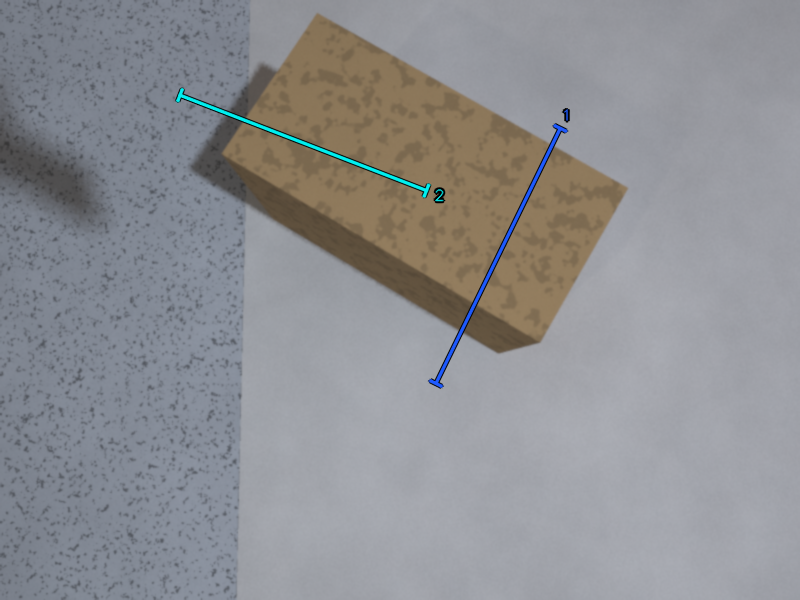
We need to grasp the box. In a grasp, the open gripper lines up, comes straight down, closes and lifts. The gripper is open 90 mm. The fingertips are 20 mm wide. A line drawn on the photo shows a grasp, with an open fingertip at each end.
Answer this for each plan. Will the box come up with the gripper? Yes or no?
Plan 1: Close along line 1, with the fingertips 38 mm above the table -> Yes
